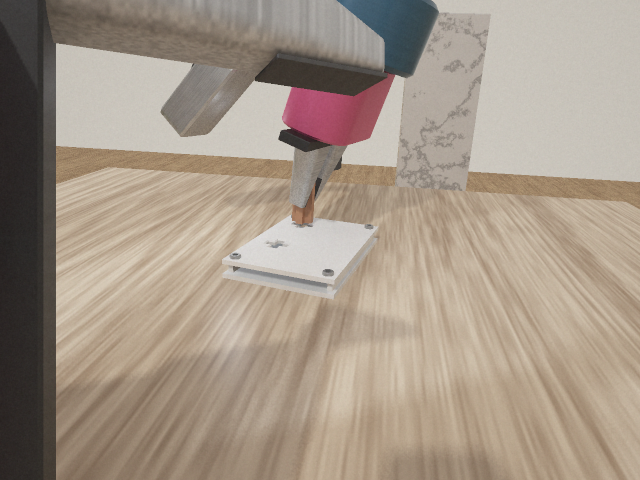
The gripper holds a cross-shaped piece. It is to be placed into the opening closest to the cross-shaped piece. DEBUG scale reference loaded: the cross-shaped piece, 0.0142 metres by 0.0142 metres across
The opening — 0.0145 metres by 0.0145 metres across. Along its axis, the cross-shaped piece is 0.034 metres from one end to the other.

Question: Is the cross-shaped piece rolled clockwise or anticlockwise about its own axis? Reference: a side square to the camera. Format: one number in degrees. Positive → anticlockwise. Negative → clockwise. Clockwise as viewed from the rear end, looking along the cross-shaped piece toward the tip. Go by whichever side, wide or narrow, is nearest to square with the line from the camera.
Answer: -21
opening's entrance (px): [302, 224]
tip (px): [302, 221]
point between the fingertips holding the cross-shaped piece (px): [302, 202]
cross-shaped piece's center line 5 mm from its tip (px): [302, 214]
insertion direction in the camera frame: [-0.03, 0.94, 0.34]
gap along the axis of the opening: 1.9 mm
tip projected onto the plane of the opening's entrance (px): [302, 223]
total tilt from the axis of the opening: 2°
